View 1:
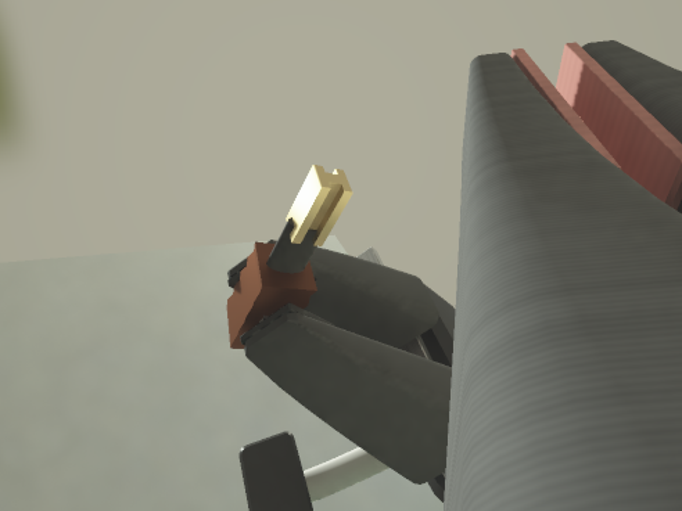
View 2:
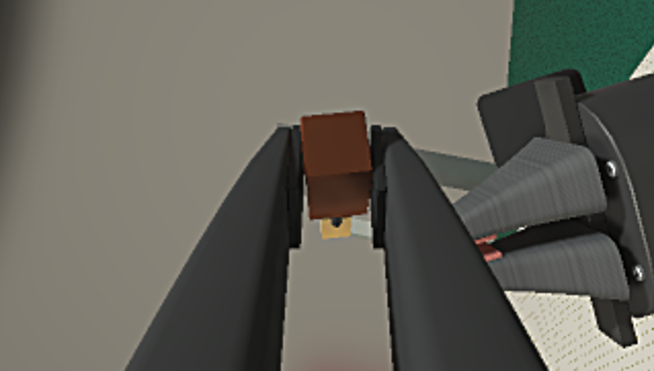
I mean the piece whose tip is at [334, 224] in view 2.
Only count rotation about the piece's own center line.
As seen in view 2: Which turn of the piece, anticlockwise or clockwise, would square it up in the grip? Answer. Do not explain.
Clockwise
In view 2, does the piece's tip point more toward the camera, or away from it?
Away
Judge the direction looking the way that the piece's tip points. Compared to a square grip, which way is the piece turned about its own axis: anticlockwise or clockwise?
Anticlockwise
